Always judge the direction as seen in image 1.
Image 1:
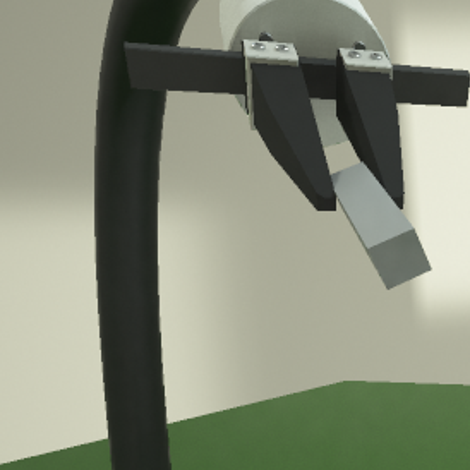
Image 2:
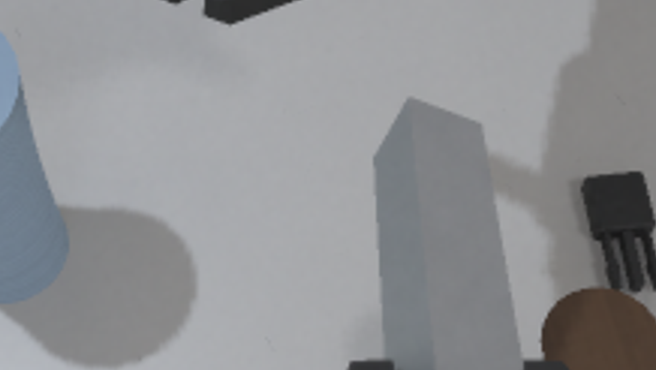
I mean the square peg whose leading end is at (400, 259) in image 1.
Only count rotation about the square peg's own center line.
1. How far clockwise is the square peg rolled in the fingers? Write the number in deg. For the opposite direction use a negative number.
-23.5
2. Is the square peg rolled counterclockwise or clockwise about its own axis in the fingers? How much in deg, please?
23.5 degrees counterclockwise
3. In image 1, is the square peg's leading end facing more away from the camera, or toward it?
toward
